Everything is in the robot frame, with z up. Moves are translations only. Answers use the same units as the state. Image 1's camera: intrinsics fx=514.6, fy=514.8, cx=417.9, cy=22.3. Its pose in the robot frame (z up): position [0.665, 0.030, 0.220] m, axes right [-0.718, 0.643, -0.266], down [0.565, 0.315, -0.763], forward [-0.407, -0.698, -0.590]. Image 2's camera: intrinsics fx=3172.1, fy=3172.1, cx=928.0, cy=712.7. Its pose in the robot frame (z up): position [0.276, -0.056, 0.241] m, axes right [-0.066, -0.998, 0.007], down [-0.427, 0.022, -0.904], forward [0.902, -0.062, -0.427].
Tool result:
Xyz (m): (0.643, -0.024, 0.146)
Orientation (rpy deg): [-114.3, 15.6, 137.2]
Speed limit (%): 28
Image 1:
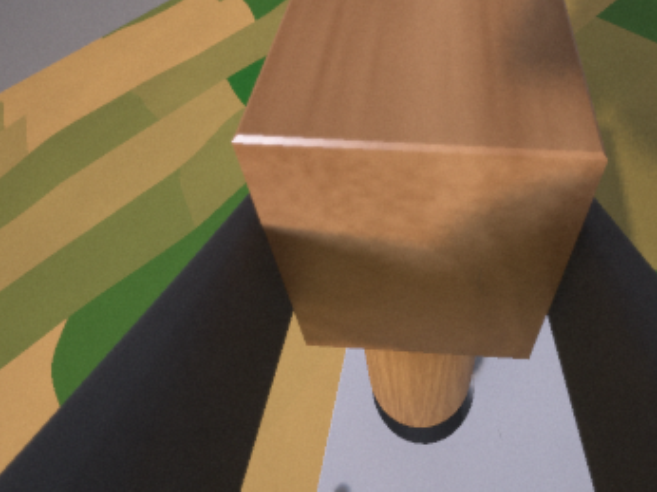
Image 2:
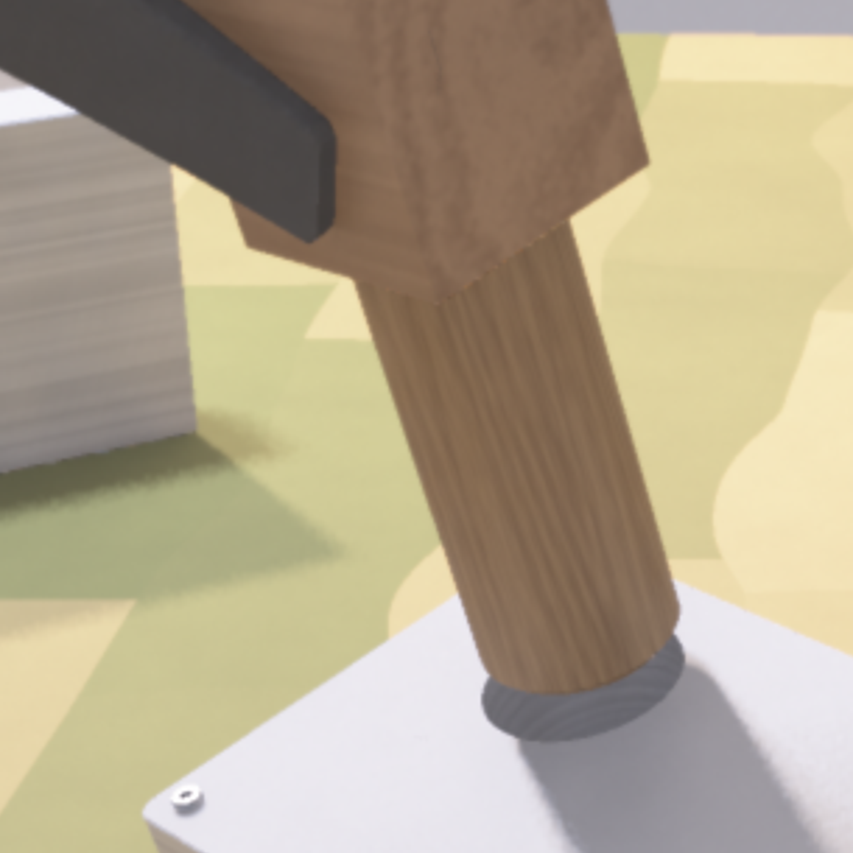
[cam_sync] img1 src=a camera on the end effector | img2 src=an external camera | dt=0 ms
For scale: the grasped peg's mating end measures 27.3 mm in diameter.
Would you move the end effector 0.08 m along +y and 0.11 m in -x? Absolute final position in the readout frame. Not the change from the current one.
(0.533, 0.056, 0.146)

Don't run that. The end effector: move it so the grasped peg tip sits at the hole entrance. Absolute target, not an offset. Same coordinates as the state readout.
(0.644, -0.024, 0.140)
